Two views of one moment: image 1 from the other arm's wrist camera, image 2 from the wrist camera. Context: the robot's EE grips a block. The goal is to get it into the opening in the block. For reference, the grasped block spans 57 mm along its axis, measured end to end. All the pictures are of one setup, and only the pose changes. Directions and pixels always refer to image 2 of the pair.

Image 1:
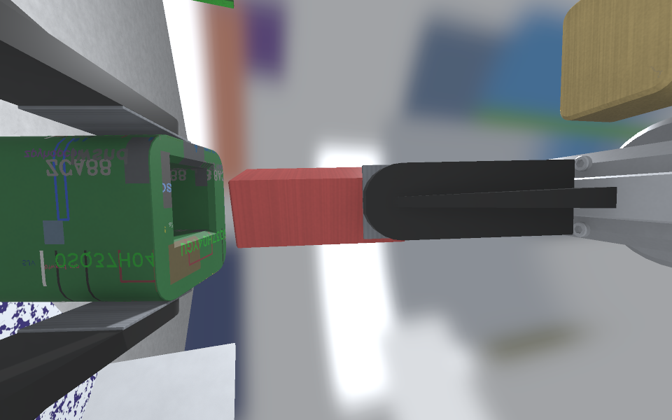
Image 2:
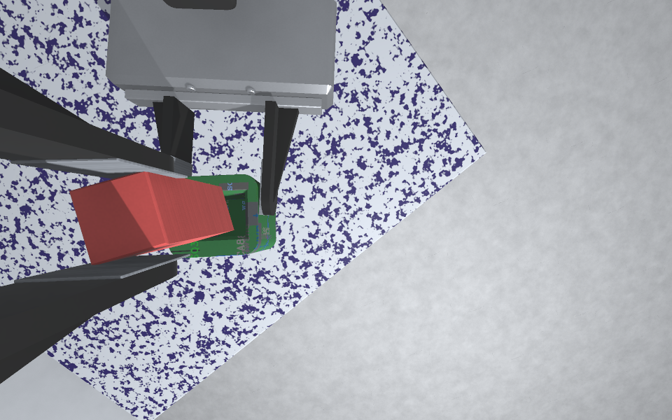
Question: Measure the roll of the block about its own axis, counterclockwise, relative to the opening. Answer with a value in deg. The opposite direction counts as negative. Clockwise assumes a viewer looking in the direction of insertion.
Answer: 14

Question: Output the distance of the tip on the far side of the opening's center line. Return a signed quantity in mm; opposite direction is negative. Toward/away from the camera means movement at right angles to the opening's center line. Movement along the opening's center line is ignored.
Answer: 1.8

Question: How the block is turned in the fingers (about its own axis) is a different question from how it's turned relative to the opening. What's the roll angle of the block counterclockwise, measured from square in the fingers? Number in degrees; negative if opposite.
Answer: 14

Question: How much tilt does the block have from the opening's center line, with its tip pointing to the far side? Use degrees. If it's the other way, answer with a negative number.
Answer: 2

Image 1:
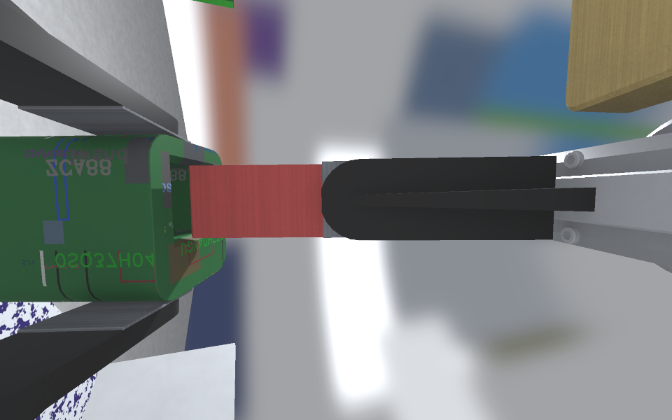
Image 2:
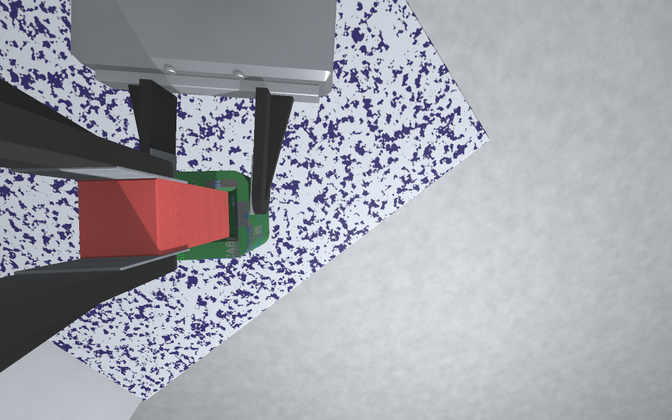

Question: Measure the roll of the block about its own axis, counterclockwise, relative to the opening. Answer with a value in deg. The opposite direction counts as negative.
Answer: 0

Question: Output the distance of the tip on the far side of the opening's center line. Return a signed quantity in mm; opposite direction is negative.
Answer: 0.3

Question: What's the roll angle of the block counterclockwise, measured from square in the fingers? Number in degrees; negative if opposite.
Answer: 0

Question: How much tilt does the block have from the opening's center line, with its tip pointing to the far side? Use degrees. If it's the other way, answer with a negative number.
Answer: 0

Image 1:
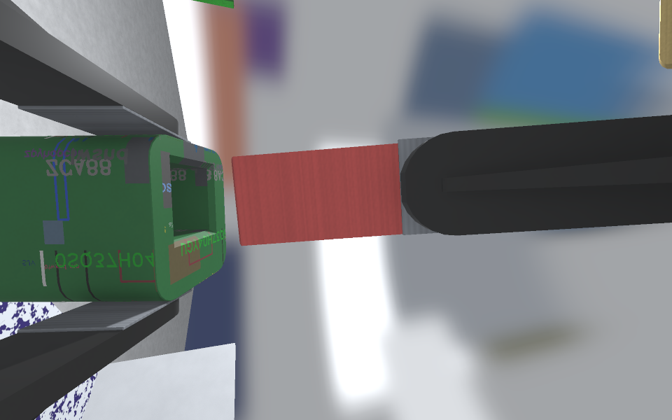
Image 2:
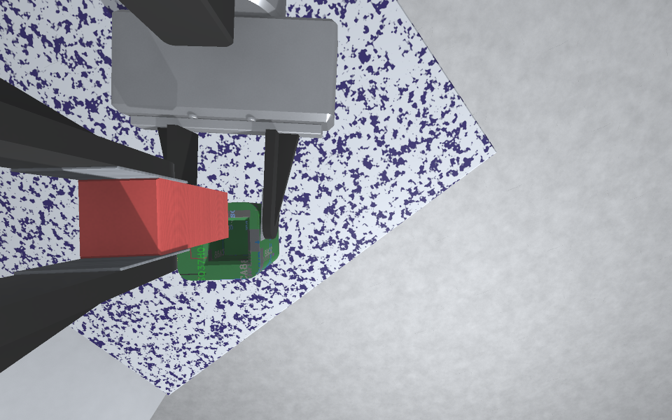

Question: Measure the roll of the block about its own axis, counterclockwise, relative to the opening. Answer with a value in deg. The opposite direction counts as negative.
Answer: 0

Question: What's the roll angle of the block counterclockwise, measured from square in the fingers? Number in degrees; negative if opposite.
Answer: 0

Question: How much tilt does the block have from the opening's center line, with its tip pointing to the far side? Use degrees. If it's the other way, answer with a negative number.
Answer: 4
